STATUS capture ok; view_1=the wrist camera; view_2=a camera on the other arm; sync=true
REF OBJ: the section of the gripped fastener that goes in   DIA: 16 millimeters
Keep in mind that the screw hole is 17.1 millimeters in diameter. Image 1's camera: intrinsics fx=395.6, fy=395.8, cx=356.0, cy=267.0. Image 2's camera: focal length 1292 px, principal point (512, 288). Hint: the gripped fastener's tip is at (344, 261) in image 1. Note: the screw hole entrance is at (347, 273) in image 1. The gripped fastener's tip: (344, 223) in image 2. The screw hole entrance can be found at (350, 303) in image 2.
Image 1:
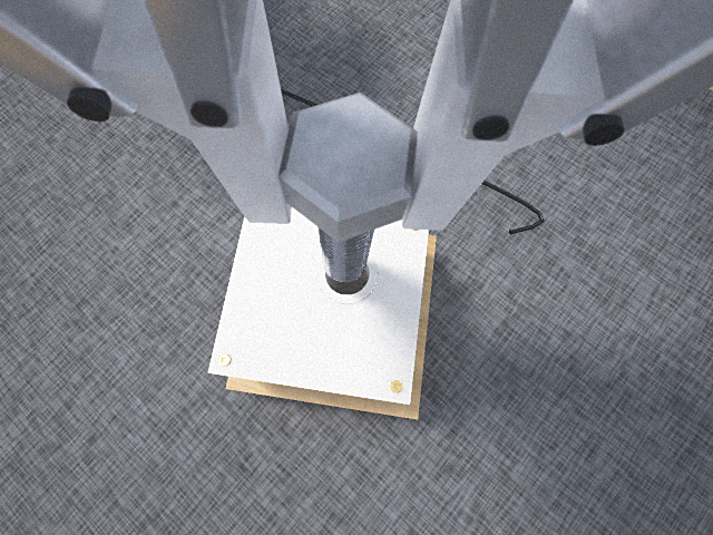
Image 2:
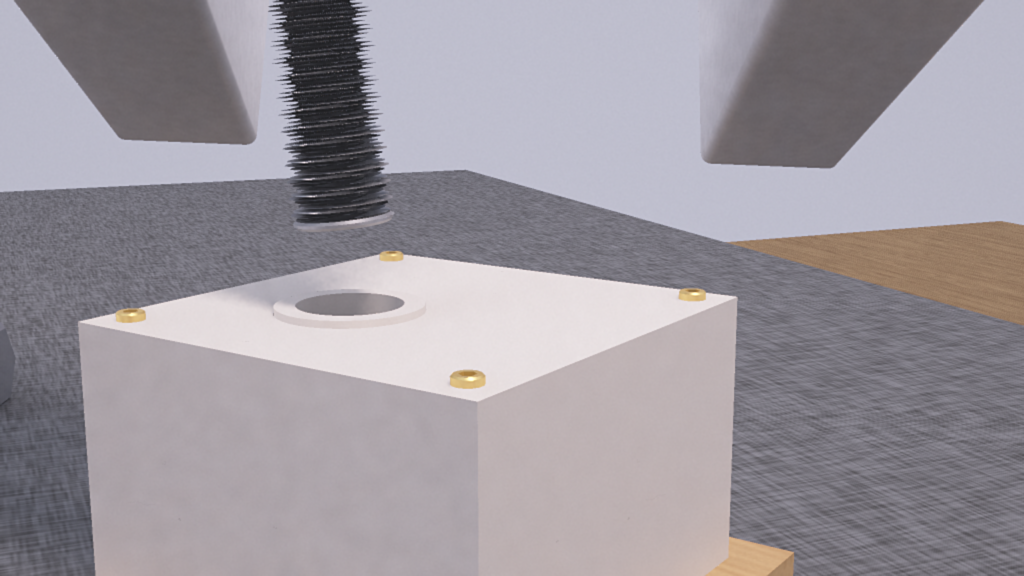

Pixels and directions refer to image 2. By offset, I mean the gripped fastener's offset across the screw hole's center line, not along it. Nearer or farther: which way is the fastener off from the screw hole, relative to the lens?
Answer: Nearer
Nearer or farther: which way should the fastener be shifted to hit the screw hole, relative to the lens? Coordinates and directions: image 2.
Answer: Farther
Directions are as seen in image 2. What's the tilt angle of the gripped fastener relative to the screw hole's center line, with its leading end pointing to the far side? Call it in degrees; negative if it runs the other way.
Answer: -1
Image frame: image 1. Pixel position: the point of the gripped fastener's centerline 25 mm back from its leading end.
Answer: (346, 235)
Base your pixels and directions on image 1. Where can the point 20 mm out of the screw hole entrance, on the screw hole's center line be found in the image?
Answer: (343, 258)
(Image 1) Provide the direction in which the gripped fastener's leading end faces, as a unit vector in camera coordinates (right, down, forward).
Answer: [-0.04, 0.29, 0.96]
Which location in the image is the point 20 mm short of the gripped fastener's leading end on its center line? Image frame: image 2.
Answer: (328, 93)
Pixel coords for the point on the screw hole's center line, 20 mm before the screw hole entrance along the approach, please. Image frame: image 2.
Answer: (346, 176)
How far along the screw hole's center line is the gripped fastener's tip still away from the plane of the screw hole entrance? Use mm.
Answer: 13 mm
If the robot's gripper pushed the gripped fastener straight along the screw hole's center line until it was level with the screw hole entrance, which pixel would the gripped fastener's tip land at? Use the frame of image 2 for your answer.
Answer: (346, 305)
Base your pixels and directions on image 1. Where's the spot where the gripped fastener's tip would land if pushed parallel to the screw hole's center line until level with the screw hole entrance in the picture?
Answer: (347, 270)
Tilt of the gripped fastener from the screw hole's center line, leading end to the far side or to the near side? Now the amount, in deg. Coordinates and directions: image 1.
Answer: 0°
